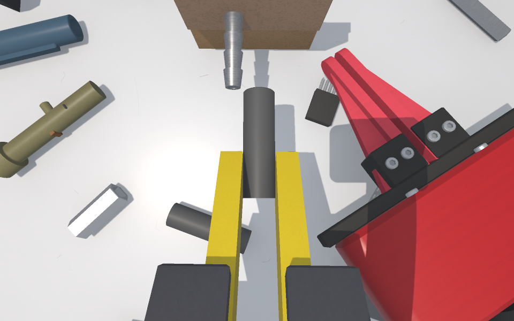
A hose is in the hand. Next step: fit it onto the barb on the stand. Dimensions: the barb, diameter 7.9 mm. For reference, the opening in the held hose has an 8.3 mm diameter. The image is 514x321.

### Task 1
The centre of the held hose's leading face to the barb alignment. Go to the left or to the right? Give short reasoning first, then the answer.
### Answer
Leading end at [259, 92], barb at [232, 87]
Gap along the axis ≈ 1.9 mm
Pushed straight on, it lands at [259, 87]
Its miss has a component of 26.1 px to the right
Scale that way ≈ 2.49 px/mm
Offset = 26.1 / 2.49 = 10.5 mm
Answer: left
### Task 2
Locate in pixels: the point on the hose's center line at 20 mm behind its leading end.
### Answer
[259, 141]
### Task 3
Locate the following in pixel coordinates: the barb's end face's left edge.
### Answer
[225, 87]
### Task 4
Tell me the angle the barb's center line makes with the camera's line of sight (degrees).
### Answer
74
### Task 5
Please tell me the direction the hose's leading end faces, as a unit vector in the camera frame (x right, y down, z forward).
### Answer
[0.00, -0.99, 0.13]
